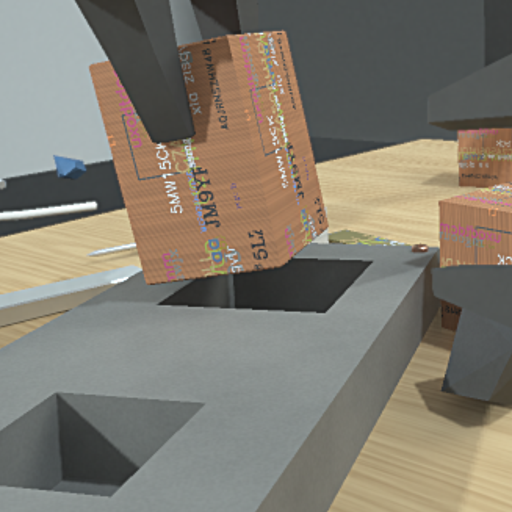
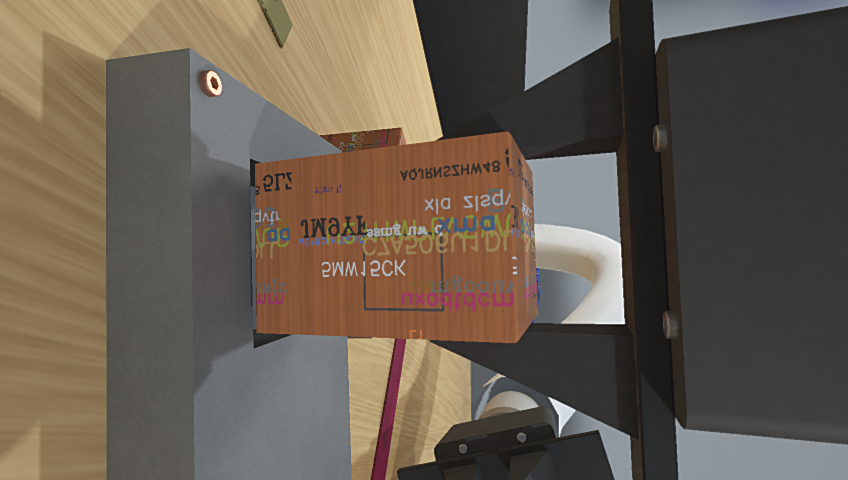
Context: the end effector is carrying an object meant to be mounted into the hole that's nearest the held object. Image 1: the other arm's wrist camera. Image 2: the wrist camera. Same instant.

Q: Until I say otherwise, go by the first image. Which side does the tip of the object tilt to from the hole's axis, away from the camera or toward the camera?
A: toward
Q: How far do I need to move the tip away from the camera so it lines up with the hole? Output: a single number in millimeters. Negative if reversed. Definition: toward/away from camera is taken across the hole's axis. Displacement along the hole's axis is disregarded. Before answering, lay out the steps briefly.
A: The first image: tip at x=243, y=255, hole at x=273, y=281
The second image: tip at x=305, y=249, hole at x=296, y=253
Let g be the gap along the axis, d the offset away from the first image's camera, and s the offset to the right in the first image
s ≈ -8.0 mm
In the first image it looks 8.3 mm out along the axis: 0.96 g + 0.3 d = 8.3
In the second image it looks -1.2 mm across the axis (down is positive): -0.93 d - 0.37 s = -1.2
Solving: g = 7.2 mm, d = 4.5 mm
So: -4.5
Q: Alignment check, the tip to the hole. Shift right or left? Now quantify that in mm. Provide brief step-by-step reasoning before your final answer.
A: Tip at x=243, y=255, hole at x=273, y=281
Gap along the axis ≈ 7.3 mm
Pushed straight in, it lands at x=245, y=279
Its miss has a component of 27.8 px left
Scale that way ≈ 3.45 px/mm
Offset = 27.8 / 3.45 = 8.1 mm
So: right, 8.1 mm
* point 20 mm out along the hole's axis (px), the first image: x=268, y=214
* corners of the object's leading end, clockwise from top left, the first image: x=149, y=285, x=212, y=245, x=327, y=228, x=280, y=267
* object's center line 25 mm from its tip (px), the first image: x=223, y=173
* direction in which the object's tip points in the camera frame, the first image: [0.19, 0.97, 0.18]
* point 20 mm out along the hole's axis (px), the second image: x=358, y=250
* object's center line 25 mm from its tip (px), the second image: x=384, y=245
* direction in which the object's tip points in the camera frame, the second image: [-0.94, 0.04, 0.34]
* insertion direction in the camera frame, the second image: [-0.98, 0.05, 0.18]
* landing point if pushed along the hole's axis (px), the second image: x=281, y=250
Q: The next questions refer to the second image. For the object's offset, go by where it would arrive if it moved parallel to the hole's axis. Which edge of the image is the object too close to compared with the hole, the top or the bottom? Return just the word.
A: top
